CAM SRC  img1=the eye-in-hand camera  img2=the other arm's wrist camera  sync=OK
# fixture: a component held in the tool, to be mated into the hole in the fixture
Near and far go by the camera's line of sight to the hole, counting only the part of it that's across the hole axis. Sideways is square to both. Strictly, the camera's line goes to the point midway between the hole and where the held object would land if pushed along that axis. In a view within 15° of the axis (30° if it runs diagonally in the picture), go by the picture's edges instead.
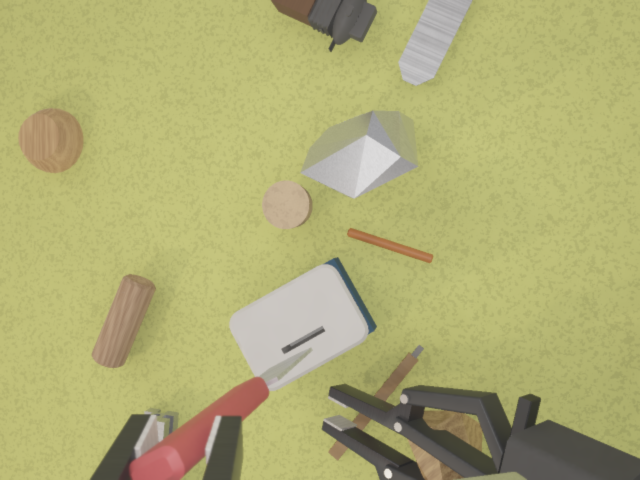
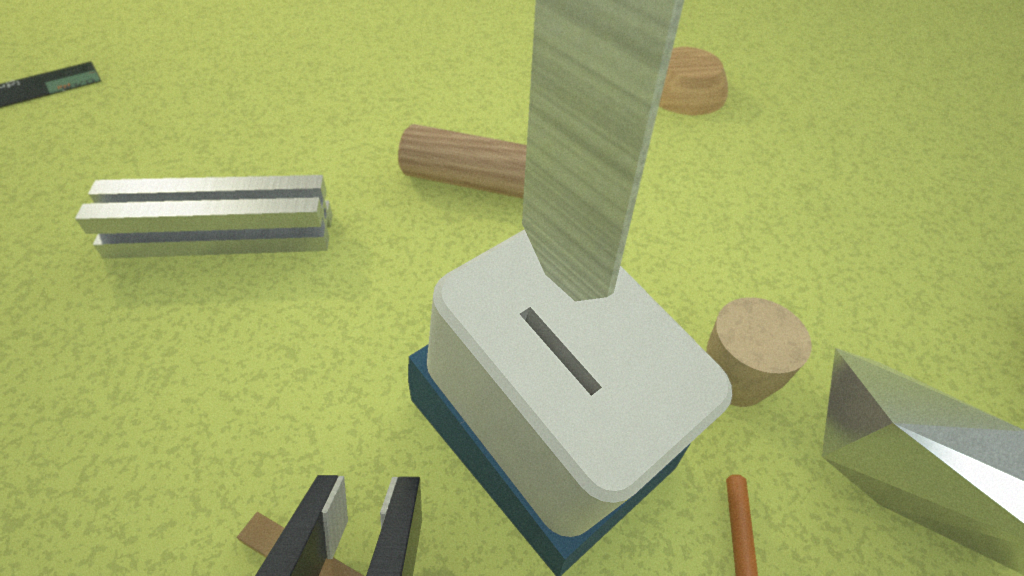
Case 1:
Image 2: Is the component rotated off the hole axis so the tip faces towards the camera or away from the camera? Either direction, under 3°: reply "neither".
Towards

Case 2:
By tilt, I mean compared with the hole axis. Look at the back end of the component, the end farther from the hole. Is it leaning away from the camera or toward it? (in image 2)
Away

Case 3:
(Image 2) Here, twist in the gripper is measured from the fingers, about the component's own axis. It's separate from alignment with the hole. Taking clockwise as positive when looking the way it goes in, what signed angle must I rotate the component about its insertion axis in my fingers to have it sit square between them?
29°

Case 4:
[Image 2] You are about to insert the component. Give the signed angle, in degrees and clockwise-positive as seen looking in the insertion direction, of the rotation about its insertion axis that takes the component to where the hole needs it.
-2°

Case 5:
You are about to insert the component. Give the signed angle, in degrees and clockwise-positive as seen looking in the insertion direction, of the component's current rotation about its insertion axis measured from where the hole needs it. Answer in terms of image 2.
+2°

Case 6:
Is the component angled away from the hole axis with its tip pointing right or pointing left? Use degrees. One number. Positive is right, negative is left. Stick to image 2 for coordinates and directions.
+10

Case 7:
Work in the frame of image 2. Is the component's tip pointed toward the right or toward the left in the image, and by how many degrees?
Toward the right, 10°

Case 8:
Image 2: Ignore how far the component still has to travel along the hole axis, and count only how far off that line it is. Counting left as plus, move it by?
-5 mm

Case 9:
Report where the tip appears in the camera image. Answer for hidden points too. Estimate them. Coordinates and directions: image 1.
(295, 355)

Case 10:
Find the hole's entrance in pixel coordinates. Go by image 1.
(303, 340)

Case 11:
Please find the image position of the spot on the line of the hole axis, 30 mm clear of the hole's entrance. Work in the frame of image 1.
(298, 346)

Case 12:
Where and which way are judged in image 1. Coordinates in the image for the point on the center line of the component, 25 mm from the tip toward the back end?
(279, 368)

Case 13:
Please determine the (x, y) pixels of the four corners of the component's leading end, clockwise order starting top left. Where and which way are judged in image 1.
(287, 358), (302, 350), (303, 352), (288, 360)

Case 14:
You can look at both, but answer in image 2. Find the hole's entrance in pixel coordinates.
(559, 349)

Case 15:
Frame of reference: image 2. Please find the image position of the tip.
(561, 286)

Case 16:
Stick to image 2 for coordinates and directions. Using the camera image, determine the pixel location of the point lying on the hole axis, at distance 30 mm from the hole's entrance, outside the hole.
(596, 274)

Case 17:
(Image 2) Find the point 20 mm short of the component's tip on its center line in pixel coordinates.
(572, 204)

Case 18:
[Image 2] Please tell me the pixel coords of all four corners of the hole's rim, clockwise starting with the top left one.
(519, 313), (530, 306), (602, 387), (591, 395)

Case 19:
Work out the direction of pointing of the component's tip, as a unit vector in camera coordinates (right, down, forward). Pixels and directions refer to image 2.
[-0.03, 0.66, 0.75]

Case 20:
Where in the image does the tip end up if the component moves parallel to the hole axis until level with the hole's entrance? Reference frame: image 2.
(537, 344)

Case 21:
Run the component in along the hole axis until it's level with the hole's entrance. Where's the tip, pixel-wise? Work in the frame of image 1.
(299, 349)

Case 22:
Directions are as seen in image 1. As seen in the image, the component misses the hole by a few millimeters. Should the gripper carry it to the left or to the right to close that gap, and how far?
To the right, 2 mm
